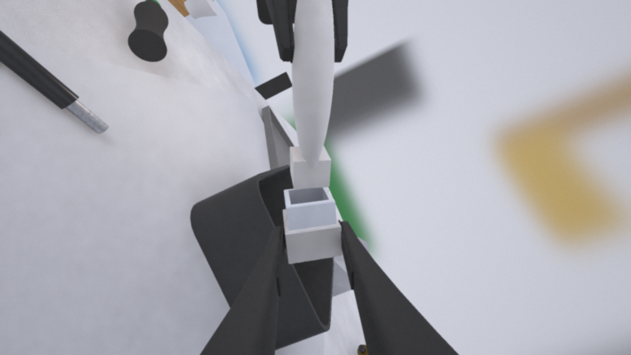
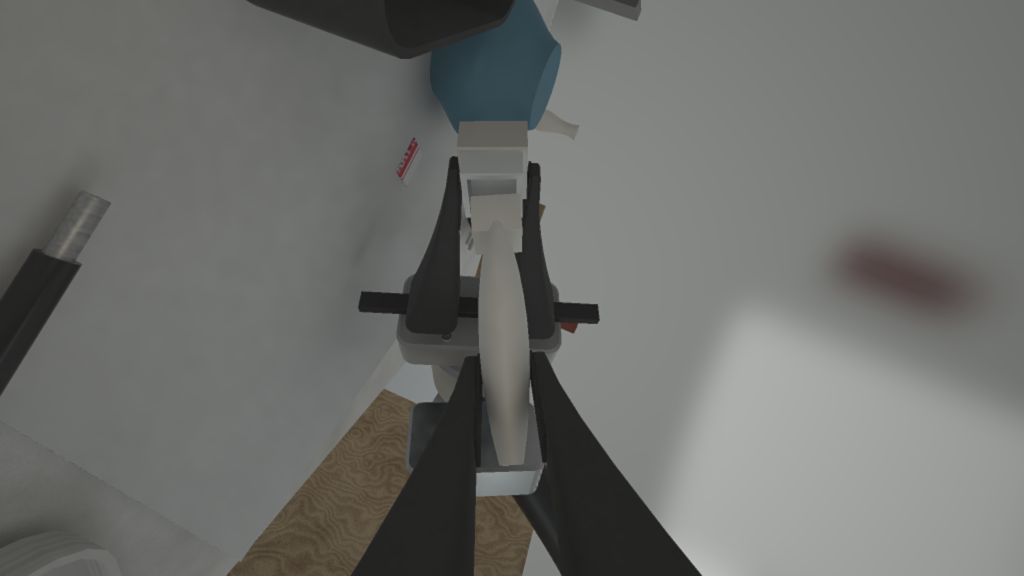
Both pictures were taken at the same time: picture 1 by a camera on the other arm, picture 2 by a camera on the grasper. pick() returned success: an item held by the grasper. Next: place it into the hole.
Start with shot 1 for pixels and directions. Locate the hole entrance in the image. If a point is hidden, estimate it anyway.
(307, 194)
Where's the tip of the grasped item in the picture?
(308, 179)
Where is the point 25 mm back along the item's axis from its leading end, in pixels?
(310, 119)
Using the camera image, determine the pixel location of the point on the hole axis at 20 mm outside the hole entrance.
(303, 146)
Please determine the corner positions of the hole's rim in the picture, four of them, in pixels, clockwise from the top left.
(288, 190), (322, 186), (329, 199), (290, 204)
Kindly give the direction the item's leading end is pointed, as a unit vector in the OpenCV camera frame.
[-0.03, 0.88, 0.48]
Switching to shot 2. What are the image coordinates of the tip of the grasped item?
(495, 207)
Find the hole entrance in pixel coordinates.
(492, 197)
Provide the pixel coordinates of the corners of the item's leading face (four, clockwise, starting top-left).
(471, 196), (518, 193), (517, 218), (475, 220)
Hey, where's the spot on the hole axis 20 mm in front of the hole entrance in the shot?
(490, 247)
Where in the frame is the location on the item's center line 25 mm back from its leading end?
(500, 284)
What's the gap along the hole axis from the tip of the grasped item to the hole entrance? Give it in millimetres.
6 mm
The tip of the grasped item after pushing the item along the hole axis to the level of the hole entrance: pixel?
(496, 193)
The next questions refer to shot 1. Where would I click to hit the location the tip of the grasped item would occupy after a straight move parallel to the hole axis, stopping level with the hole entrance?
(310, 193)
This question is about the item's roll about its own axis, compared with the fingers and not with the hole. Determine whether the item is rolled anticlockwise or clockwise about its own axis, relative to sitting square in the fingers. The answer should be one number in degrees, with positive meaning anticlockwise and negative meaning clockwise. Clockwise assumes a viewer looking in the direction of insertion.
1
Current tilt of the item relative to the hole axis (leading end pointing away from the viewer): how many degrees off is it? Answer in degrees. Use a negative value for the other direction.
11
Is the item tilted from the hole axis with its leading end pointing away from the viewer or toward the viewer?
away
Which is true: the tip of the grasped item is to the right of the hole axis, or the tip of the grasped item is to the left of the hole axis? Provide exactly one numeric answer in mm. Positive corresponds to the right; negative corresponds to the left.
1
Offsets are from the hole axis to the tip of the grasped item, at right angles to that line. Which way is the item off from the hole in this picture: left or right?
right
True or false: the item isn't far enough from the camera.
False
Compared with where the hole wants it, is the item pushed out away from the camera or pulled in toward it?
Pushed out
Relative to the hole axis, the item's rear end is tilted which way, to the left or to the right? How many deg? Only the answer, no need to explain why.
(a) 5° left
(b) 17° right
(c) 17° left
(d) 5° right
d
